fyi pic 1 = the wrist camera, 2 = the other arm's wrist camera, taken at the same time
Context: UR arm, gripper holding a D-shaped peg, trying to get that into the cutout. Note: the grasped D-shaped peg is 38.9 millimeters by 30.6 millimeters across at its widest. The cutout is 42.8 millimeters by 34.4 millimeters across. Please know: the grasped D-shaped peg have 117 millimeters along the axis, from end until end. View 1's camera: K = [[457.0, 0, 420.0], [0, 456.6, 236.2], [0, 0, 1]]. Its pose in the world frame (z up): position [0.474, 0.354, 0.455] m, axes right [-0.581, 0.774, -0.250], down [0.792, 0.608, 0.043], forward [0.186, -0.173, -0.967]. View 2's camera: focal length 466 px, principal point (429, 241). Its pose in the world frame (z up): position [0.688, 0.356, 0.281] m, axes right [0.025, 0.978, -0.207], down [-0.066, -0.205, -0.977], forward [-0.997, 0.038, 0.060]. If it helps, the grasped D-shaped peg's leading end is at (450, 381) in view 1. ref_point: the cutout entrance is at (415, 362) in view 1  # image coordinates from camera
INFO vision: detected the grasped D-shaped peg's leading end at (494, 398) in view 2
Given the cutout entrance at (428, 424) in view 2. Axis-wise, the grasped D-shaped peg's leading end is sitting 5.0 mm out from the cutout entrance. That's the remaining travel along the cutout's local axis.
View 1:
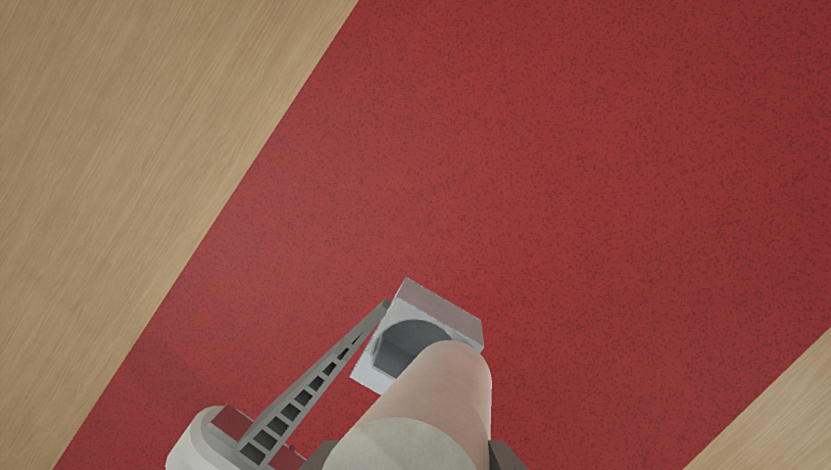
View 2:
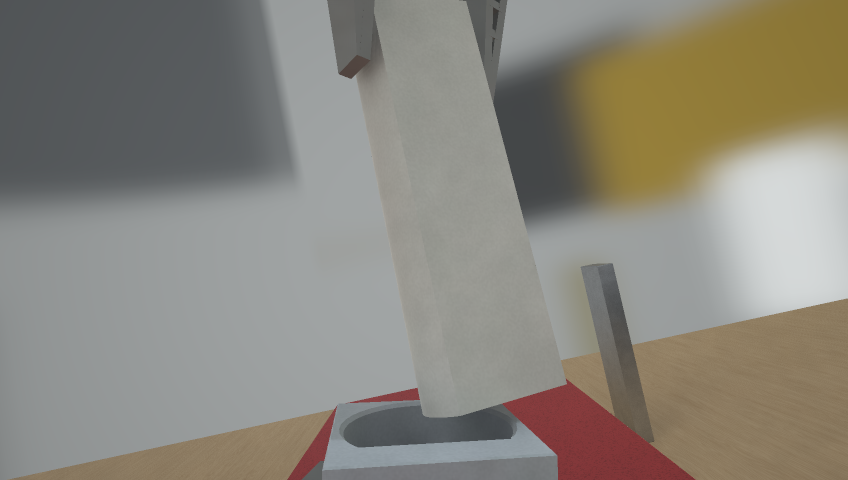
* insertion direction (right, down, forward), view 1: [0.09, -0.15, 0.98]
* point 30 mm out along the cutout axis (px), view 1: (408, 392)
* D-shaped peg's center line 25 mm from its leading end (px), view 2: (472, 305)
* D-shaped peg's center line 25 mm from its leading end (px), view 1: (444, 395)
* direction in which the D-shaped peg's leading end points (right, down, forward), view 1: [0.16, 0.07, 0.98]
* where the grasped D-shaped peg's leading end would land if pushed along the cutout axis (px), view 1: (450, 376)

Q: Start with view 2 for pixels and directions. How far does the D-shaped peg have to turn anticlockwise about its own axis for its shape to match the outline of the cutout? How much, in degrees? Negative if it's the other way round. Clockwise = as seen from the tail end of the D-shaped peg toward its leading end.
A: -16

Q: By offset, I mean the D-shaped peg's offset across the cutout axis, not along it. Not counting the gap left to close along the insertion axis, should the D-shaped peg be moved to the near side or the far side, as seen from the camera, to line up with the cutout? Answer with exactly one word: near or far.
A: near

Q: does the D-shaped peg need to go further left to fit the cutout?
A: yes
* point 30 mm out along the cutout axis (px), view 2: (427, 305)

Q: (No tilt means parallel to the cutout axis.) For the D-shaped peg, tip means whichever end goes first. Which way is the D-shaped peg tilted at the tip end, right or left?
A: Right

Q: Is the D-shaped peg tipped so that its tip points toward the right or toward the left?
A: Its tip points toward the right.
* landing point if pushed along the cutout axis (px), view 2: (494, 417)

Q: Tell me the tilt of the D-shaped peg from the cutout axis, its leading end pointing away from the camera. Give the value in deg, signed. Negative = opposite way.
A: -7
